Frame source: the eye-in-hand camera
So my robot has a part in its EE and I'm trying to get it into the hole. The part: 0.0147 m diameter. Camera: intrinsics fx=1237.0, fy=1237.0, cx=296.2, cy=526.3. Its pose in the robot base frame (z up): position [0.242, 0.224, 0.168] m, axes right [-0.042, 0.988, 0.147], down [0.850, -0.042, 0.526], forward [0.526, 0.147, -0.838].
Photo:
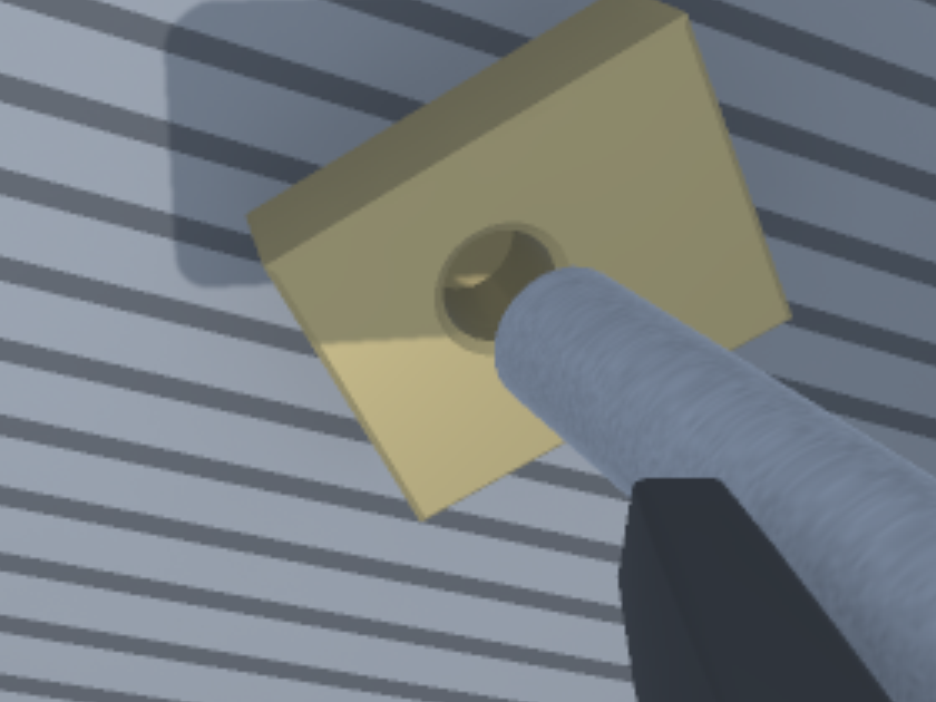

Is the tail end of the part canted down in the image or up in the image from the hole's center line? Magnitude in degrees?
up, 2°
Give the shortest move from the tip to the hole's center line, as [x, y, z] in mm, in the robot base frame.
[9.2, 6.0, 0.0]
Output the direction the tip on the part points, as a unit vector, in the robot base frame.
[0.04, -0.16, -0.99]
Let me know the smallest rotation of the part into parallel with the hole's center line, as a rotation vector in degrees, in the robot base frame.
[9, 2, 0]
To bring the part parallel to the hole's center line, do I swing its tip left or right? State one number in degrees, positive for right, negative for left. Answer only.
9
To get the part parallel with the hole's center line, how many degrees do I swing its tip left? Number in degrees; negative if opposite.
-9
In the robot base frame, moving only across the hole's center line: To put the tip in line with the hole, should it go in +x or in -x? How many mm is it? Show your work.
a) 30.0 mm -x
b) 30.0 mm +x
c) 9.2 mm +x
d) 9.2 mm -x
Move right ≈ 5.6 mm, along [-0.04, 1.00, 0.00]
Move down in the image ≈ 9.4 mm, along [1.00, 0.04, 0.00]
x: 5.6 × -0.04 + 9.4 × 1.0 = 9.2 mm
So: c
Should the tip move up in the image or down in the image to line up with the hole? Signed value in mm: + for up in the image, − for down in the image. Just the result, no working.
-9.4
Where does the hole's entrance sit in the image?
(502, 290)
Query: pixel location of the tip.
(561, 338)
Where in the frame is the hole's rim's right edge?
(559, 287)
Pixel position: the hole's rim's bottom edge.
(497, 345)
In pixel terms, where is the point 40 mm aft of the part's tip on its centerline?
(824, 532)
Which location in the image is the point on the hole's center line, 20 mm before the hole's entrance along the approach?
(552, 354)
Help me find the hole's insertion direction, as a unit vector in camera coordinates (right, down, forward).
[-0.15, -0.53, 0.84]
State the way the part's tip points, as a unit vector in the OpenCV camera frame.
[-0.31, -0.48, 0.82]
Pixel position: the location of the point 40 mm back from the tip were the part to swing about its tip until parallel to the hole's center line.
(740, 557)
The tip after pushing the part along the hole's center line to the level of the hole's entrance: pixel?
(465, 221)
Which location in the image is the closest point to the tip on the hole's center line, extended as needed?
(602, 418)
